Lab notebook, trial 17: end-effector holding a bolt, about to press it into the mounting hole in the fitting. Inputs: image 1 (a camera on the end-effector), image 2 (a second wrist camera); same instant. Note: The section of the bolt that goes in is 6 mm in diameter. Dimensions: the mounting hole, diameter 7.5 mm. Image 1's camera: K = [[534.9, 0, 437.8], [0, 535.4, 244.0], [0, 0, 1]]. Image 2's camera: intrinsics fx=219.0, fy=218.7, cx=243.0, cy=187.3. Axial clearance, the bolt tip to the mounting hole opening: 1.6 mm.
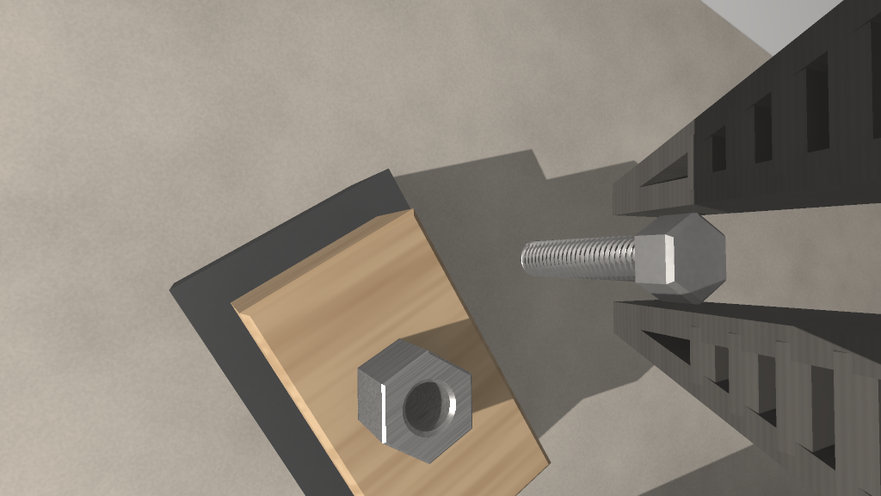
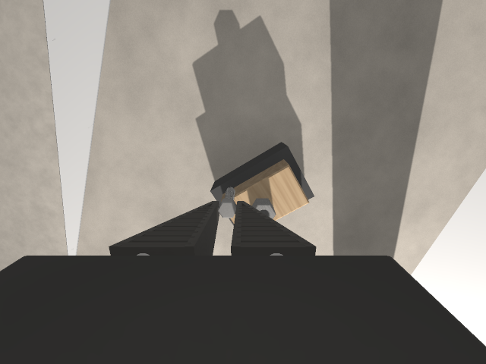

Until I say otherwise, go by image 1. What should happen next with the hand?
Shift the bolt 27 mm toward the bottom of the picture and 12 mm toward the viewer. Then guide it straight in.
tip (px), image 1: (534, 258)
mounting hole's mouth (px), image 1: (429, 407)
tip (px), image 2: (230, 191)
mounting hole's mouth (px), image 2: (263, 214)
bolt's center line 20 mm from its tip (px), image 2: (228, 202)
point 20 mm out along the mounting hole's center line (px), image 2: (266, 228)
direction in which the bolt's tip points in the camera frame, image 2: [0.00, -0.31, 0.95]
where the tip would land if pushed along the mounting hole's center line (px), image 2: (230, 190)
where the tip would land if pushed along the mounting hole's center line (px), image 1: (529, 258)
